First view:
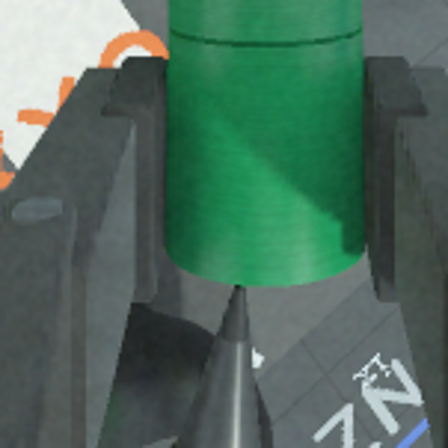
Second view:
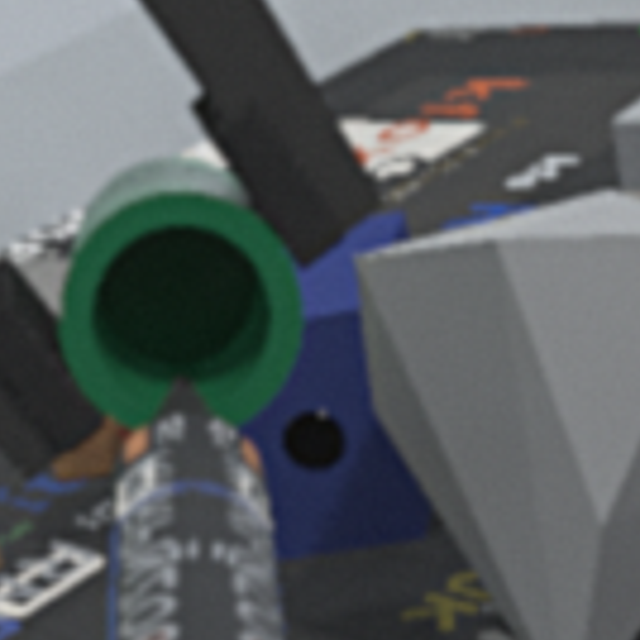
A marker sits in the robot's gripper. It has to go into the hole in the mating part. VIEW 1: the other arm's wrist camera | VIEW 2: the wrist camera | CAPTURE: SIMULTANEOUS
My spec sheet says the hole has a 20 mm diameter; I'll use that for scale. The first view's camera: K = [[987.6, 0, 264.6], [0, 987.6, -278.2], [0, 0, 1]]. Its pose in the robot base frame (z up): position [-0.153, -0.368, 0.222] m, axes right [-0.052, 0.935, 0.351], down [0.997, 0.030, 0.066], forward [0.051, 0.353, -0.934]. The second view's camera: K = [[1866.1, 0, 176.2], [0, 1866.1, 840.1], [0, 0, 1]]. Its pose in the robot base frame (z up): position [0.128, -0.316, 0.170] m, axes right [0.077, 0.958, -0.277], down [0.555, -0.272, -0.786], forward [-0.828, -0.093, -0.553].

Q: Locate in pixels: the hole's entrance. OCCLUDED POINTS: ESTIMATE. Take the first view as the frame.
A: [265, 241]
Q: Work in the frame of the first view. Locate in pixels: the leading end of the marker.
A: [240, 286]
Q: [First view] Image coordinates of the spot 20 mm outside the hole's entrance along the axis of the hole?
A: [265, 399]
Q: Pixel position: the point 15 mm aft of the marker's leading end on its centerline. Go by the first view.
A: [227, 390]
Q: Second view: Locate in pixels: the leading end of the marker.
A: [182, 383]
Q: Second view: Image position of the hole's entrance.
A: [181, 318]
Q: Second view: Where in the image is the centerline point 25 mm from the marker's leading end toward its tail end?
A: [186, 482]
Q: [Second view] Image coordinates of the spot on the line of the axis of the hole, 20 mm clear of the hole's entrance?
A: [185, 350]
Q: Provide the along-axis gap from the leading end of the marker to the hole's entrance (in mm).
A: 7.7
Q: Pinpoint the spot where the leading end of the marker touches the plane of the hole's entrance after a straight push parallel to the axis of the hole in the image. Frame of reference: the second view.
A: [180, 370]
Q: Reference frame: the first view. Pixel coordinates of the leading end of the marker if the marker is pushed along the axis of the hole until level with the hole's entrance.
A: [240, 228]
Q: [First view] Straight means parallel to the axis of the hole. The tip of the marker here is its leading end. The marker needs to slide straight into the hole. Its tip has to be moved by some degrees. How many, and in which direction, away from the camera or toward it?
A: 9 degrees, away from the camera.
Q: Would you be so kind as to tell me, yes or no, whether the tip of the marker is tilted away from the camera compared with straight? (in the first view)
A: No
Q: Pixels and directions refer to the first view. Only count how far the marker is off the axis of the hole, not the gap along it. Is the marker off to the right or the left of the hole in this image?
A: The left
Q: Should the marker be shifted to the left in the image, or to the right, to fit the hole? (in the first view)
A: It should be shifted to the right.
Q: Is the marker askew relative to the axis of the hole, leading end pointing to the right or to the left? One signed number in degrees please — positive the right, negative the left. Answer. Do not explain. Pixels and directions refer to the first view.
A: 7
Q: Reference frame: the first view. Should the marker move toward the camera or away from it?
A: toward
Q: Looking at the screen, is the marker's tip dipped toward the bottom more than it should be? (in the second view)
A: No
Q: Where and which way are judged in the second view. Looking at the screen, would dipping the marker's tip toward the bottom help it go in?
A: Yes
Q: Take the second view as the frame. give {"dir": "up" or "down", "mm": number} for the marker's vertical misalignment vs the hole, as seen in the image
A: {"dir": "down", "mm": 5.7}
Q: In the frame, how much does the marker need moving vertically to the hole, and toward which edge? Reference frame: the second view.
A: 5.7 mm, toward the top edge
